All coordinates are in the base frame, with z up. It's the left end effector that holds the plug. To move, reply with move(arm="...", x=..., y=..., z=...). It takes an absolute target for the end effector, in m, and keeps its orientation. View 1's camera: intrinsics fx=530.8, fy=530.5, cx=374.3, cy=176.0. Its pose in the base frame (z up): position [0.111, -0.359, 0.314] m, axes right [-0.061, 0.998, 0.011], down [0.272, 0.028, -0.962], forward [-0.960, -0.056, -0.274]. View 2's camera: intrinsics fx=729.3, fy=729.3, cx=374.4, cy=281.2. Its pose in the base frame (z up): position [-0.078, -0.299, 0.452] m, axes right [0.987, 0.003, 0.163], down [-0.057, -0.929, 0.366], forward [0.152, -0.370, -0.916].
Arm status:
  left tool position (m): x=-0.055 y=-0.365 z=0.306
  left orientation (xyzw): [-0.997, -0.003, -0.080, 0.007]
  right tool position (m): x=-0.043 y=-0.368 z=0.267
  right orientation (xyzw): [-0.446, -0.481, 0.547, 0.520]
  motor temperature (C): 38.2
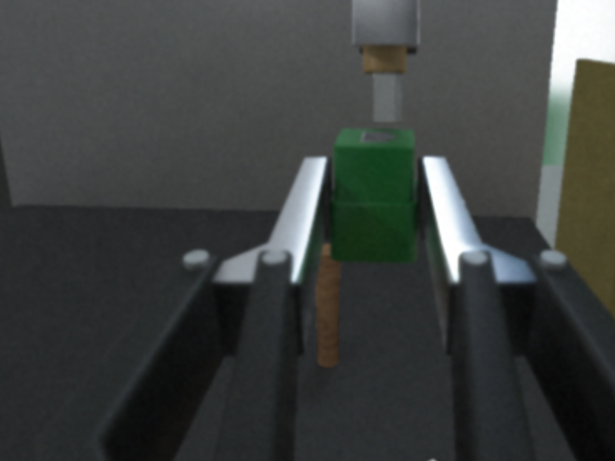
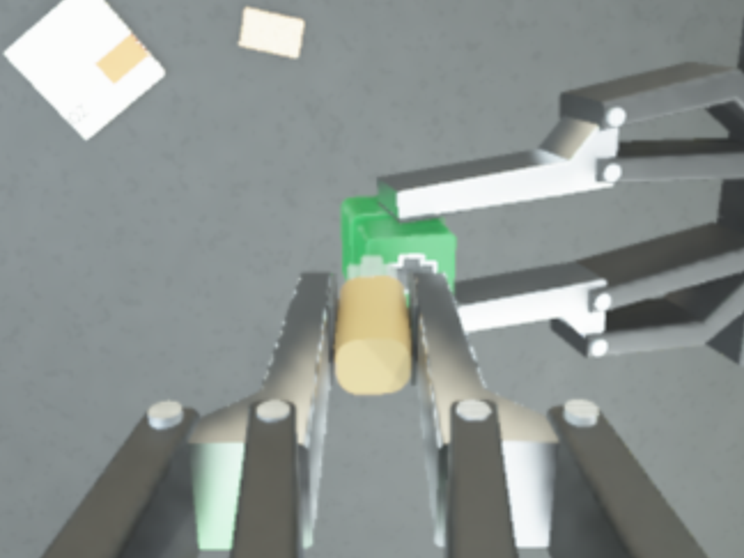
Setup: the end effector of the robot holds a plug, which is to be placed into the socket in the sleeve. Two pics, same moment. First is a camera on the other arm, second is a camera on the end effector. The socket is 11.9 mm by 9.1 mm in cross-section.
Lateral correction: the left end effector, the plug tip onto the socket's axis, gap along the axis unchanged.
move(arm="left", x=-0.045, y=-0.367, z=0.306)

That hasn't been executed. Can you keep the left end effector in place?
move(arm="left", x=-0.055, y=-0.365, z=0.306)
